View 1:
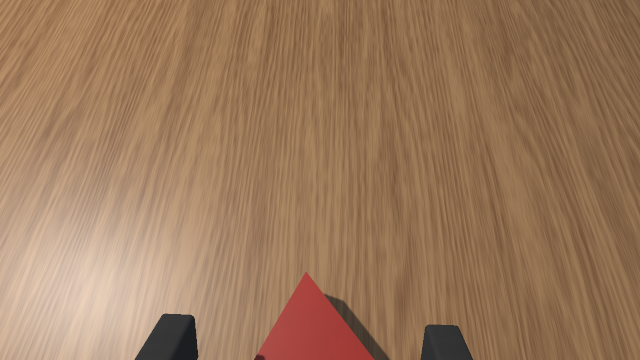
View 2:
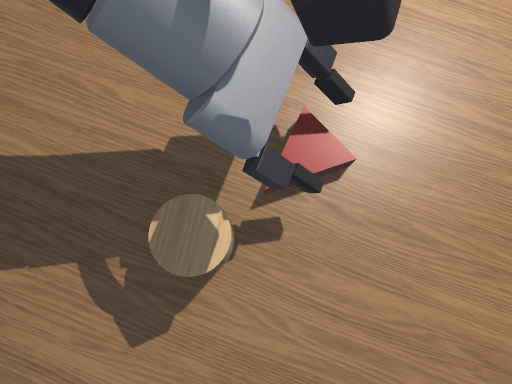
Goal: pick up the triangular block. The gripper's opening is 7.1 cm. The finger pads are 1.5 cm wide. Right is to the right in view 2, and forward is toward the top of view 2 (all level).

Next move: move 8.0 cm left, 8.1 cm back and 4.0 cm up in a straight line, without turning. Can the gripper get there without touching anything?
Yes.
